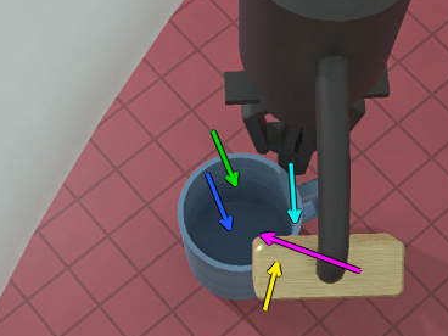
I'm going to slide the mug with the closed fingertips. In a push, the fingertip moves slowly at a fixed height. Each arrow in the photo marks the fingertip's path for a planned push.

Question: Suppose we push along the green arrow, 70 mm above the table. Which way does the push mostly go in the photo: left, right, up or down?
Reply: down

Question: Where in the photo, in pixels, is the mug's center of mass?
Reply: (247, 230)

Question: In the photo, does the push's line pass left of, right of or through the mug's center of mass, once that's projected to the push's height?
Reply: Through it

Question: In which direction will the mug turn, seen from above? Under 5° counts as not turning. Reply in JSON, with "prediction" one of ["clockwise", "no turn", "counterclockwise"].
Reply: {"prediction": "no turn"}
